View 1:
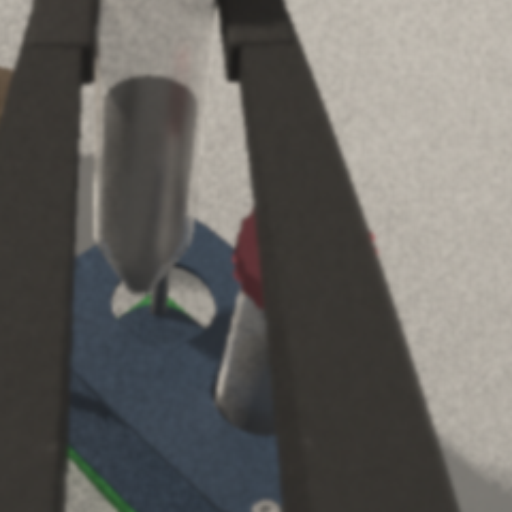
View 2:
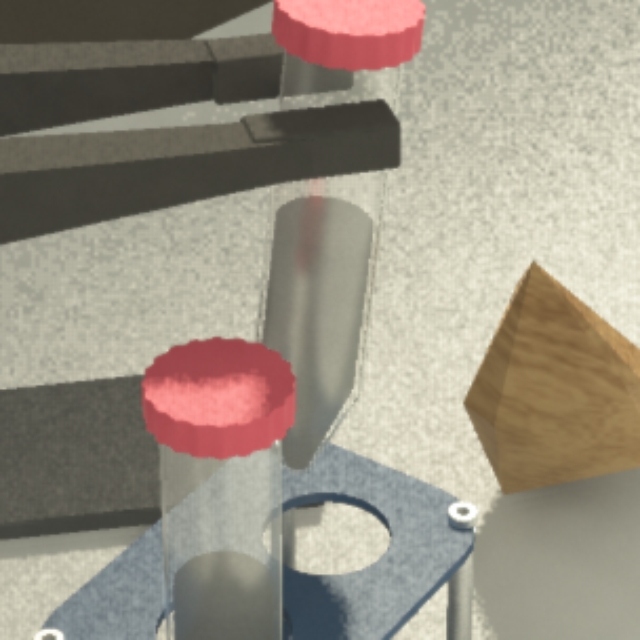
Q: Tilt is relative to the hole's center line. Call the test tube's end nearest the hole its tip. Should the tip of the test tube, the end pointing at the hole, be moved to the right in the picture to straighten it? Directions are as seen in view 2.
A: Yes

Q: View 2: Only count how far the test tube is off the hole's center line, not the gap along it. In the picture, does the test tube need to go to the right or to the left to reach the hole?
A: It needs to go to the right.

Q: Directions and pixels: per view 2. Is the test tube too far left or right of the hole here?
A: left

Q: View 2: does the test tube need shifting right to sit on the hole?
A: yes

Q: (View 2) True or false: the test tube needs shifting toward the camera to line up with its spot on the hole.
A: True

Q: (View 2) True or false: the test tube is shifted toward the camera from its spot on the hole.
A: False
